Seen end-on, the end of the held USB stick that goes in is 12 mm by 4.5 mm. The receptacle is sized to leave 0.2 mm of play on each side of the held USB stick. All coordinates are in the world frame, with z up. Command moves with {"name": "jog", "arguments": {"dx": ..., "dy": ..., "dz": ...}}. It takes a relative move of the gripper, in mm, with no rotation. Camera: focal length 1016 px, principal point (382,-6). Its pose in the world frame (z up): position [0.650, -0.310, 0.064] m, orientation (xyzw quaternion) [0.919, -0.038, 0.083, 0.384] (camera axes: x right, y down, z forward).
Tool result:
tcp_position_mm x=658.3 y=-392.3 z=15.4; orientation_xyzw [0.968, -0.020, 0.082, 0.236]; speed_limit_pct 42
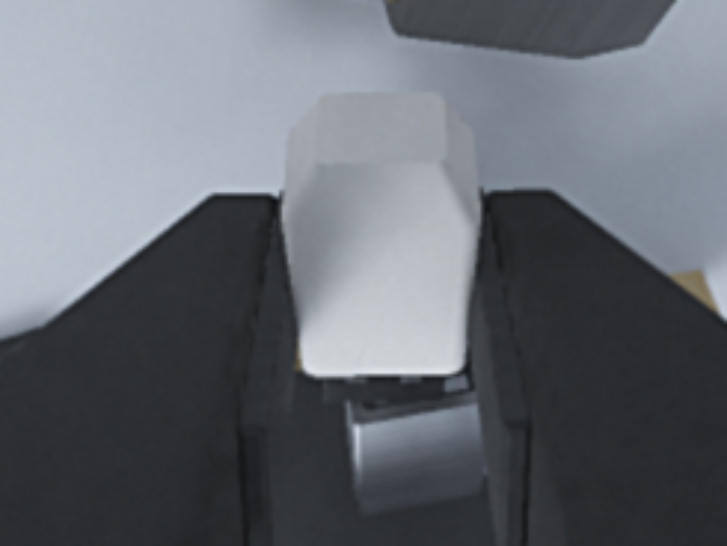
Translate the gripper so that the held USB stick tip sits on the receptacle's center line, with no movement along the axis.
{"name": "jog", "arguments": {"dx": 3.7, "dy": 0.0, "dz": -0.1}}
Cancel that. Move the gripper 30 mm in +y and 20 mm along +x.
{"name": "jog", "arguments": {"dx": 20.0, "dy": 30.0, "dz": 0.0}}
